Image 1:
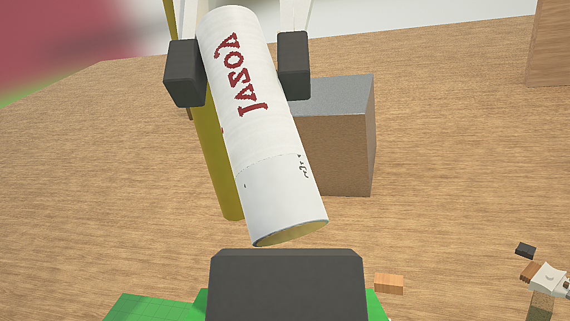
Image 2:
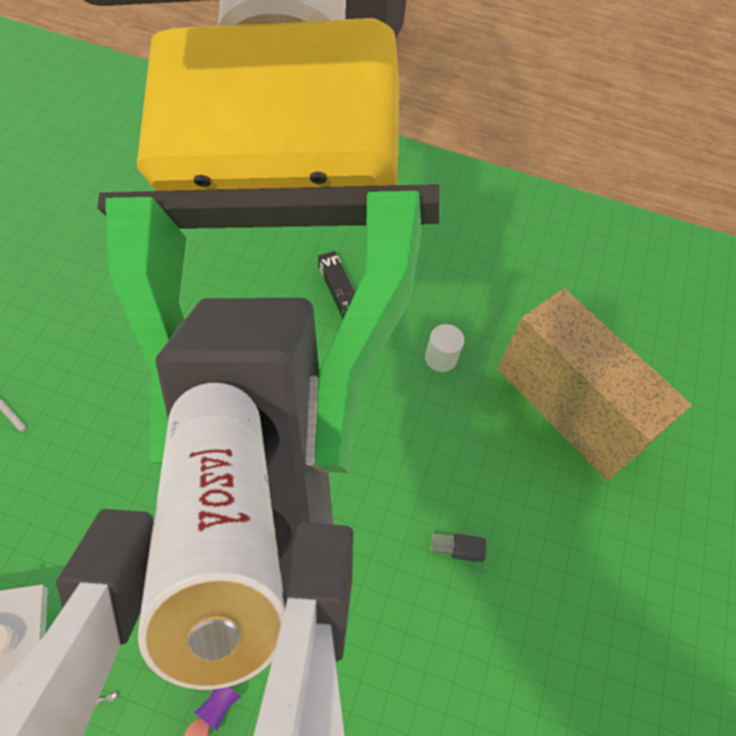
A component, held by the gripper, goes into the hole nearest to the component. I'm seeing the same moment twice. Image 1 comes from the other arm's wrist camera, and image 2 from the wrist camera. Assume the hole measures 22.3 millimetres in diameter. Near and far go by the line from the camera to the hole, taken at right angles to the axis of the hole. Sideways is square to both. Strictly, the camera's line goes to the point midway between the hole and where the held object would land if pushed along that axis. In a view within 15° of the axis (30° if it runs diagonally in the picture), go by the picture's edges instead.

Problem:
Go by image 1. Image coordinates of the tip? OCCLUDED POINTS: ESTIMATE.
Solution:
(291, 234)
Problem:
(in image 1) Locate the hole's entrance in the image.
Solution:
(283, 267)
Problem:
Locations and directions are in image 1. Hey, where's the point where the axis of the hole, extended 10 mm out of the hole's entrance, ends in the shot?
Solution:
(283, 231)
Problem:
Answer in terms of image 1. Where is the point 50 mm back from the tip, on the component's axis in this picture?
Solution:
(243, 79)
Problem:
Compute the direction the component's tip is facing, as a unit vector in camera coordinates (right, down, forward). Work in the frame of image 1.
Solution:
[0.30, 0.89, -0.35]
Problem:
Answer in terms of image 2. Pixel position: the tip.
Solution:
(214, 423)
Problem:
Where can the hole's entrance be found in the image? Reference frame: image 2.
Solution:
(235, 437)
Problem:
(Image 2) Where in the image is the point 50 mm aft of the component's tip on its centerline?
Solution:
(214, 551)
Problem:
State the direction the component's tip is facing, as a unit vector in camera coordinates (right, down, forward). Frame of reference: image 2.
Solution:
[-0.20, -0.36, 0.91]
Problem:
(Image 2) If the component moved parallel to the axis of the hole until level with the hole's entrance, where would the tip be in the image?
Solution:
(222, 408)
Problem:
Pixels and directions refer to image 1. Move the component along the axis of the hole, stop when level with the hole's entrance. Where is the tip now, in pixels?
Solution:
(291, 260)
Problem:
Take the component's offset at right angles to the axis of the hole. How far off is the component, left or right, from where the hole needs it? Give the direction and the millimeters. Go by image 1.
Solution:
2.2 mm right
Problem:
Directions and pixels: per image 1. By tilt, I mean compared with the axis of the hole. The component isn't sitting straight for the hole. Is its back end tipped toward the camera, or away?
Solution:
Toward
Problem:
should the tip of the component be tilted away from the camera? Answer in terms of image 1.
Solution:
no
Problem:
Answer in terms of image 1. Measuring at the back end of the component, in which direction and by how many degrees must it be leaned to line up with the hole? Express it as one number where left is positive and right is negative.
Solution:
-17°
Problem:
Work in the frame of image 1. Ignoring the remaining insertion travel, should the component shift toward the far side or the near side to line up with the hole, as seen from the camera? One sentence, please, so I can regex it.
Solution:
It should shift toward the far side.
